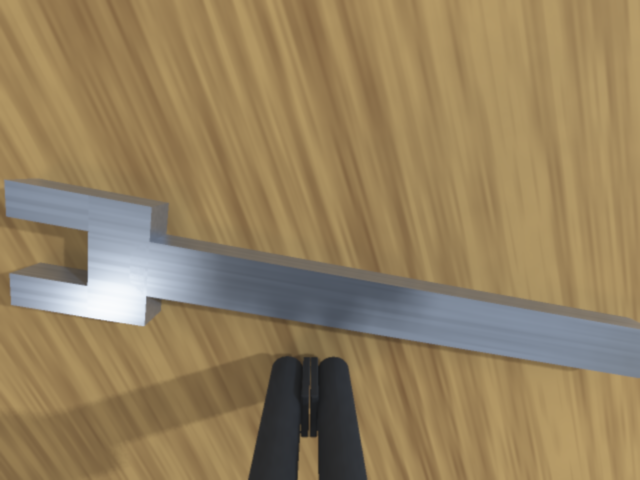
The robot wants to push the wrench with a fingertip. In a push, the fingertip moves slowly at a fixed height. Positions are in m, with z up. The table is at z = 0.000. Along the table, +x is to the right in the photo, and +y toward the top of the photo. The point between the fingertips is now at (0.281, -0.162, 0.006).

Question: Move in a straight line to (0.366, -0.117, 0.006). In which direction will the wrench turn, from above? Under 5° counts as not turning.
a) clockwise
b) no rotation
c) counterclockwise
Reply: c
